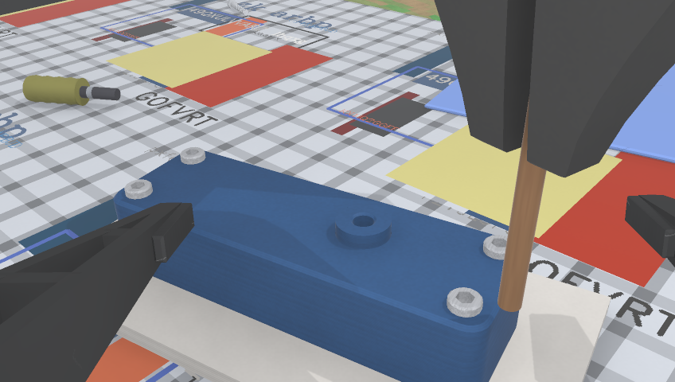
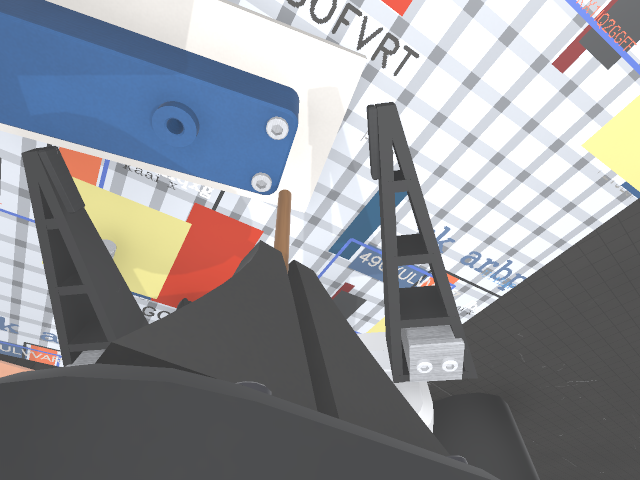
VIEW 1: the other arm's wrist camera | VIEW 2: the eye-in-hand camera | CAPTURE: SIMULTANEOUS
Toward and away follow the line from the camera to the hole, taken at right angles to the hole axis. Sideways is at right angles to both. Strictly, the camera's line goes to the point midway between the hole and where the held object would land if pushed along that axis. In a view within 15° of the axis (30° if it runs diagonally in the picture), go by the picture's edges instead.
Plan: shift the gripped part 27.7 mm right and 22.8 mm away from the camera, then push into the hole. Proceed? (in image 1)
Not yet. That move goes the wrong way. Move the gripped part 27.7 mm left and 22.8 mm away from the camera. Then push it straight in.
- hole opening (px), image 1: (363,219)
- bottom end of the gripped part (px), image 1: (509,303)
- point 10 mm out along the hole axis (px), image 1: (363,177)
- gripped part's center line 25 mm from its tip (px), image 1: (531,175)
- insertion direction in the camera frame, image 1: [0.02, 0.85, 0.52]
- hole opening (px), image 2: (174,127)
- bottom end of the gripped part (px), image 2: (285,194)
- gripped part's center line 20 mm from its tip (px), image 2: (282,237)
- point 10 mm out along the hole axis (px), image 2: (163,144)
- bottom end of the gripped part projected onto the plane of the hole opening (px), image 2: (285,193)
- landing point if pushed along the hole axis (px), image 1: (509,306)
